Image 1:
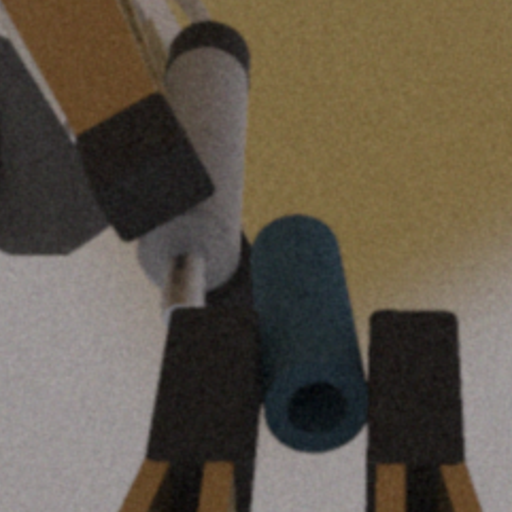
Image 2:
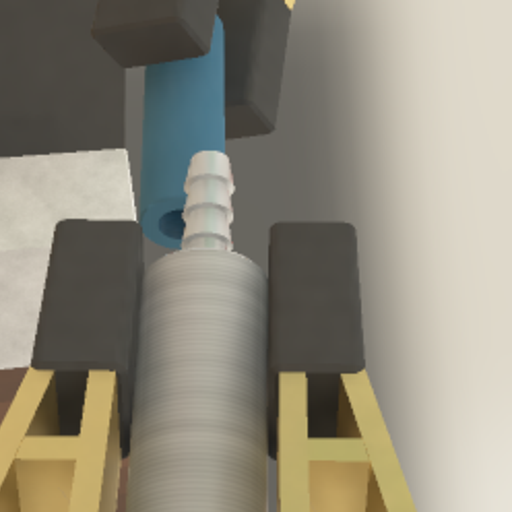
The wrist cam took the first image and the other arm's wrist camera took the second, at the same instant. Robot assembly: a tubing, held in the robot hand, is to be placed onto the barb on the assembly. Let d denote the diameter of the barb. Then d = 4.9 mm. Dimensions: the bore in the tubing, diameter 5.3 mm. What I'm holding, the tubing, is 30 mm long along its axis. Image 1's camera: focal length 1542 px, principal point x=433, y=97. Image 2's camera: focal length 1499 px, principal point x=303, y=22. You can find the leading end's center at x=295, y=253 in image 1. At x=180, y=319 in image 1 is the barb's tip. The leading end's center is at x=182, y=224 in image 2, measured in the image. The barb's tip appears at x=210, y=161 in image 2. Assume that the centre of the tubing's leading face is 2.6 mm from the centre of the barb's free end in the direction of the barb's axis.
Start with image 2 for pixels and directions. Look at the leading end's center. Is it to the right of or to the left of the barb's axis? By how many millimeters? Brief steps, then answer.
Leading end at x=182, y=224, barb at x=210, y=161
Gap along the axis ≈ 2.6 mm
Pushed straight on, it lands at x=181, y=244
Its miss has a component of 25.1 px left
Scale that way ≈ 9.64 px/mm
Offset = 25.1 / 9.64 = 2.6 mm
So: left, 2.6 mm

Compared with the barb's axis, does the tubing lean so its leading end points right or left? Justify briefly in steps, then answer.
Leading end at x=182, y=224
20 mm back along its center line: x=184, y=90
If it were straight, that would be at x=189, y=81
The difference has a component of 5.3 px left
At about 8.49 px/mm, that's 5.3 / 8.49 = 0.6 mm
Its tail end leans asin(0.6 / 20) = 2° that way, so its leading end points right
So: right

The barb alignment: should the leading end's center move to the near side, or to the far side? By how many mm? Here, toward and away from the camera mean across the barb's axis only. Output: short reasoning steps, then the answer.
Image 2: leading end at x=182, y=224, barb at x=210, y=161
Image 1: leading end at x=295, y=253, barb at x=180, y=319
Let g be the gap along the axis, d the offset away from image 2's camera, and s the offset to the right in image 2
s ≈ -2.6 mm
In image 2 it looks -6.9 mm out along the axis: 0.81 g - 0.58 d - 0.01 s = -6.9
In image 1 it looks 11.1 mm across the axis (right is positive): 0.81 d + 0.58 s = 11.1
Solving: g = 2.6 mm, d = 15.6 mm
So: near side, 15.6 mm

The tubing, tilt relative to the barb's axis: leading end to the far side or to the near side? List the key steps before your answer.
Leading end at x=182, y=224
20 mm back along its center line: x=184, y=90
If it were straight, that would be at x=189, y=81
The difference has a component of 8.8 px to the far side
At about 5.27 px/mm, that's 8.8 / 5.27 = 1.7 mm
Its tail end leans asin(1.7 / 20) = 5° that way, so its leading end points to the near side
So: near side

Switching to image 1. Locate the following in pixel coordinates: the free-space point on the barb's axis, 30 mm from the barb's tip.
x=161, y=500

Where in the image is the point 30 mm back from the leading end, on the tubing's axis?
x=317, y=407

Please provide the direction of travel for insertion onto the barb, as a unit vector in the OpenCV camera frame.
[-0.09, -0.42, 0.90]

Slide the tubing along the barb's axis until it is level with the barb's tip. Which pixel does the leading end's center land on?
x=294, y=240

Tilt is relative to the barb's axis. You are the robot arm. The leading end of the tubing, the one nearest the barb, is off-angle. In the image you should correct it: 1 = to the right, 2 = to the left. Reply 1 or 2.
1

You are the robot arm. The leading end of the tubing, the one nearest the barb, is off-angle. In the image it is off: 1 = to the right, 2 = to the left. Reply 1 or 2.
2

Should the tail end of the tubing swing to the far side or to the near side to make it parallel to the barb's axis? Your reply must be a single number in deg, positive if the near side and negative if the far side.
-4

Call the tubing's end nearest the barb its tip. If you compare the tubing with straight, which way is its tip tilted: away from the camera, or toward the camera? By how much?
Away from the camera, 4 degrees
